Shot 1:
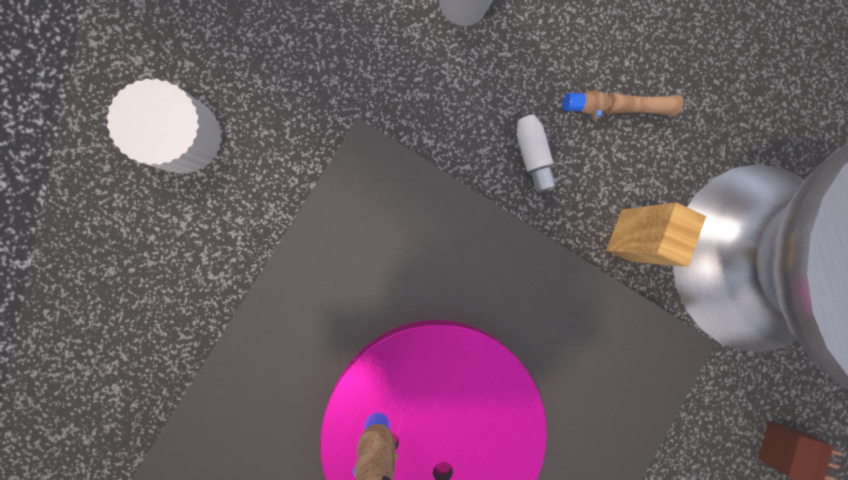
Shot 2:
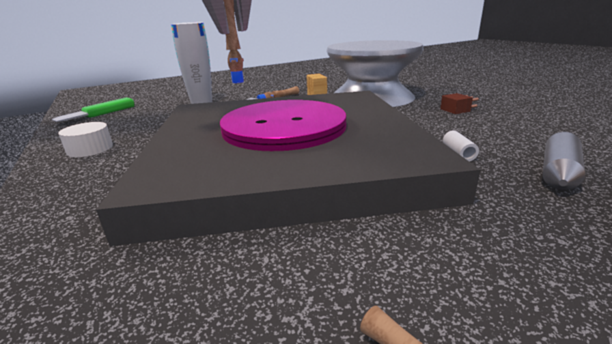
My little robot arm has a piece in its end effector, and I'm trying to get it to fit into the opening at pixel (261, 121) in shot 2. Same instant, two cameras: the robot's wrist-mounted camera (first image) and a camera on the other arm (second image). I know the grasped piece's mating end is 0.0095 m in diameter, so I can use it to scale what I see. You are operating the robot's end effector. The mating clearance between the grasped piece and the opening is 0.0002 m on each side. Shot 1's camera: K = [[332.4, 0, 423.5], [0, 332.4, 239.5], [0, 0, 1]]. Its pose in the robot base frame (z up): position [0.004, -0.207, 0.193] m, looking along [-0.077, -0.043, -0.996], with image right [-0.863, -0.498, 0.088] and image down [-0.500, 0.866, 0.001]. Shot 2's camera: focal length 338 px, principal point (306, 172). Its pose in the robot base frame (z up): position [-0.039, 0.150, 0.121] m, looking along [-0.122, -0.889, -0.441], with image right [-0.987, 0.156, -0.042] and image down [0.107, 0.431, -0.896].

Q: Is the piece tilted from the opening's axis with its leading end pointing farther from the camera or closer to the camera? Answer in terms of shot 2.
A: closer
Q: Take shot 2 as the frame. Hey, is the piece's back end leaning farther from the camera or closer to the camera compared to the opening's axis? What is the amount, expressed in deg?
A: farther, 5°
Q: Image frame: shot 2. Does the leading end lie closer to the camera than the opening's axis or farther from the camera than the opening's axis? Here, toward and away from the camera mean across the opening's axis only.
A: farther
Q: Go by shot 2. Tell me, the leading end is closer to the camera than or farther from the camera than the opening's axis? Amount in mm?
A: farther, 20.0 mm
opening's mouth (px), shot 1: (388, 442)
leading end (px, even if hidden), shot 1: (377, 424)
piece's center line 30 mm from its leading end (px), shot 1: (375, 474)
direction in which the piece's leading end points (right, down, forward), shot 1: [-0.12, 0.07, 0.99]
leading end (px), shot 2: (238, 82)
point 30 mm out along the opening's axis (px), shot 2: (257, 85)
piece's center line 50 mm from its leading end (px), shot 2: (229, 17)
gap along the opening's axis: 29.6 mm
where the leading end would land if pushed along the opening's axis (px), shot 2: (242, 116)
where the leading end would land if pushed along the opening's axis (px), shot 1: (380, 389)
